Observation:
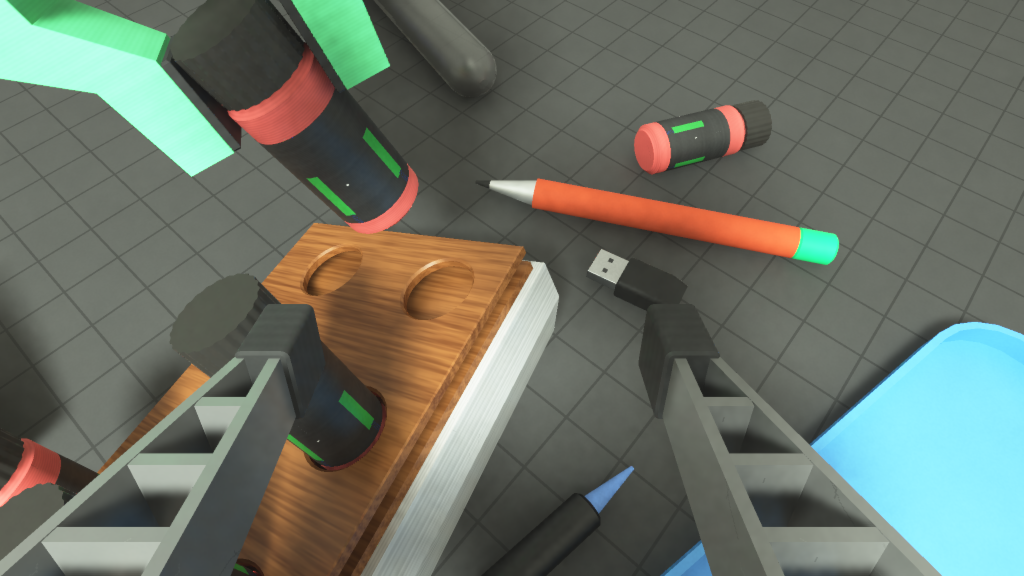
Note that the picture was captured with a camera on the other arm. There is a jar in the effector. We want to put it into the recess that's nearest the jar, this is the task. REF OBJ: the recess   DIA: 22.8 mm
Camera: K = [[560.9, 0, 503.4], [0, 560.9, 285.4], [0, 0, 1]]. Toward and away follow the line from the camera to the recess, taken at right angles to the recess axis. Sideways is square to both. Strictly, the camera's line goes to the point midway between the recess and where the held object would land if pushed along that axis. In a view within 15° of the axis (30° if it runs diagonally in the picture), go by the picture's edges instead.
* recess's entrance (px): [436, 287]
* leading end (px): [386, 203]
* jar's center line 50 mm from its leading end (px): [235, 43]
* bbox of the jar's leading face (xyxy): [358, 176, 415, 231]
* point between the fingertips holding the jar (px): [288, 105]
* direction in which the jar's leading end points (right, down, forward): [0.39, 0.47, 0.79]
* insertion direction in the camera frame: [0.34, 0.64, 0.68]
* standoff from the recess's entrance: 34 mm
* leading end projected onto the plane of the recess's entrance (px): [441, 288]

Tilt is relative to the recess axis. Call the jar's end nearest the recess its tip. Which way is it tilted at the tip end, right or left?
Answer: right

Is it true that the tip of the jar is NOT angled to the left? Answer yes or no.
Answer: yes

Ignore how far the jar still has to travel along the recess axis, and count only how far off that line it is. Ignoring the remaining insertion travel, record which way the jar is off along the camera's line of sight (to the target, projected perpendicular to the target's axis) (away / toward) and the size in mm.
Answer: Toward, 2 mm

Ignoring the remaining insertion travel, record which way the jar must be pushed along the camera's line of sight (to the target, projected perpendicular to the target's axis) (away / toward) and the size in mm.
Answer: Away, 2 mm

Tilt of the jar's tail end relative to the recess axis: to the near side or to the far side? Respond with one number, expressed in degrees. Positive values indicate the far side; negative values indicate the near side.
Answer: -8.3

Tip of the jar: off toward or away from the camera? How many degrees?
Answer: Away, 8.3°

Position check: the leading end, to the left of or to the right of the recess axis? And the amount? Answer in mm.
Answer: right, 1 mm

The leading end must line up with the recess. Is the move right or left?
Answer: left
